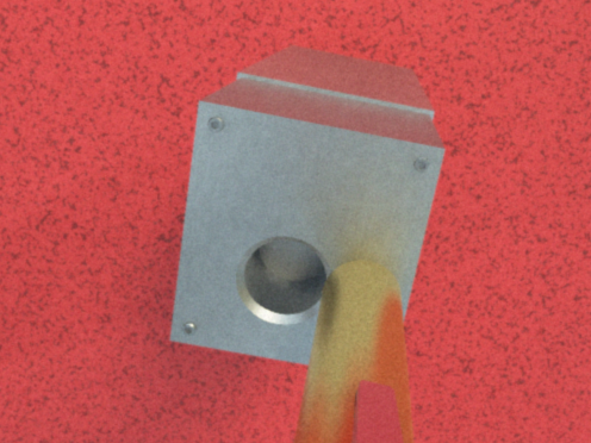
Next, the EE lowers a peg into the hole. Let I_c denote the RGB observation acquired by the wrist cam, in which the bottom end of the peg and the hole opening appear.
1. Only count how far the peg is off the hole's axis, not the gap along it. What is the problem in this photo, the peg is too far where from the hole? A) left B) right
B
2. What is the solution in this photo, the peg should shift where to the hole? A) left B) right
A
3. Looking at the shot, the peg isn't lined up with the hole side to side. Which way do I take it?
Left
